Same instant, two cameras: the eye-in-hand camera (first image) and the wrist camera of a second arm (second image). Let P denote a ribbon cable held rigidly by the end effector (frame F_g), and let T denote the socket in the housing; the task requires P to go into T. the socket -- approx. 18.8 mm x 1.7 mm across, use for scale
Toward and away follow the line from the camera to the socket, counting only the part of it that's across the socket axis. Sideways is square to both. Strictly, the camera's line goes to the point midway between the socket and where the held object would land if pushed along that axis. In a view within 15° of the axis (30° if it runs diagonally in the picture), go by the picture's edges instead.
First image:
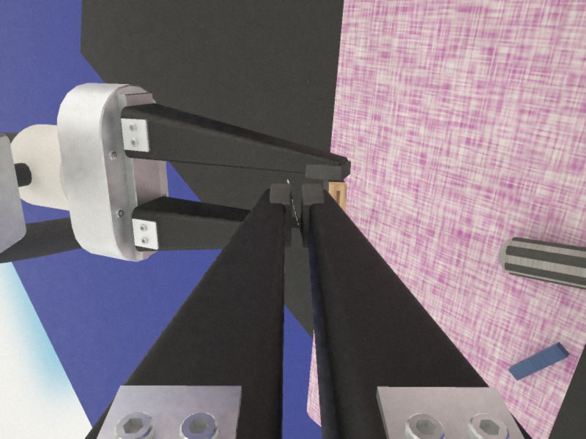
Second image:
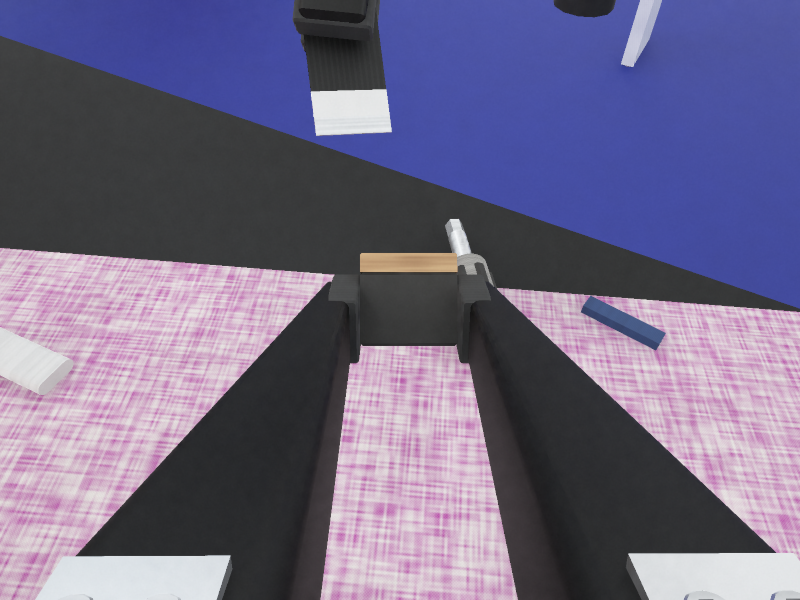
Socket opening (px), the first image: (337, 209)
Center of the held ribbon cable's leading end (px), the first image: (292, 199)
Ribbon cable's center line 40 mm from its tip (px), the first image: (297, 219)
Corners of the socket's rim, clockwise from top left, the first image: (336, 191), (340, 191), (338, 228), (335, 228)
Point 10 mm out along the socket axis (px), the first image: (341, 216)
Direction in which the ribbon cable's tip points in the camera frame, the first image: [-0.04, -0.21, 0.98]
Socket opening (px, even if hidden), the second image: (408, 254)
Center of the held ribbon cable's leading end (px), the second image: (354, 133)
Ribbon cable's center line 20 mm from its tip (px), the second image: (343, 47)
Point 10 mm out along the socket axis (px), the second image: (408, 217)
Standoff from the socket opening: 24.6 mm
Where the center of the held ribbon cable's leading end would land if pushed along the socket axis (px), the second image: (354, 240)
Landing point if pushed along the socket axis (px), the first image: (288, 184)
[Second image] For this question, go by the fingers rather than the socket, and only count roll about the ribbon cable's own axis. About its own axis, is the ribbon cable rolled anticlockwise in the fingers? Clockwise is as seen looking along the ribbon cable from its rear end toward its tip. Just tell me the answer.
Yes
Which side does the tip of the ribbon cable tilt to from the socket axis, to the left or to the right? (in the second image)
Right
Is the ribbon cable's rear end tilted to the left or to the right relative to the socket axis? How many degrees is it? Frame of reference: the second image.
Left, 7°
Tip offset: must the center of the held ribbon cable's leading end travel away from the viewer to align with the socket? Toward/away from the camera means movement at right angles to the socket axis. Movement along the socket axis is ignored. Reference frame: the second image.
Yes
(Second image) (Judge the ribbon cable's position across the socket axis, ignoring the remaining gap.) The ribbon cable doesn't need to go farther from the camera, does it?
Yes, it does.
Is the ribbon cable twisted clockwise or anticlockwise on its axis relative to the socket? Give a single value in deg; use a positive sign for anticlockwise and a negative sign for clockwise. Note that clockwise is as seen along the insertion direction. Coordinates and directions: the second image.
14
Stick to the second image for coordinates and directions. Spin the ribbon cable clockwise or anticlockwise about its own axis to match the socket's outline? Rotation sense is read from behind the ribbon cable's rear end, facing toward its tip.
Clockwise
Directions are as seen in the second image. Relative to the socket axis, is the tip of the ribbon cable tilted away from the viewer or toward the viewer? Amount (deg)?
Away, 2°
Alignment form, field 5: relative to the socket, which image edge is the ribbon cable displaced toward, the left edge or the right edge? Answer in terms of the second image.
Left edge
